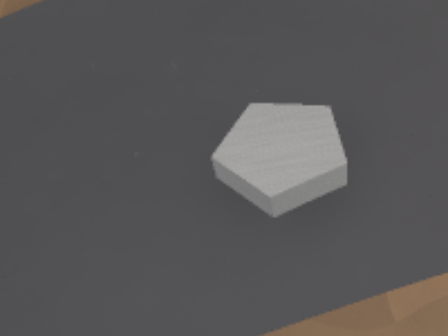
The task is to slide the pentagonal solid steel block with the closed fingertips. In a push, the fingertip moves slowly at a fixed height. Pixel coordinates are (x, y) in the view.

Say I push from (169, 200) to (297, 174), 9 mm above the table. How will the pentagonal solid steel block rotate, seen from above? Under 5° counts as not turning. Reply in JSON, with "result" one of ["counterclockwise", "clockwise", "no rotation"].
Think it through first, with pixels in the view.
In the view, it goes mostly right.
The center of mass is at (282, 153).
The push's line passes below the center of mass.
Pushing right, below the center of mass, turns it counterclockwise.
Answer: {"result": "counterclockwise"}
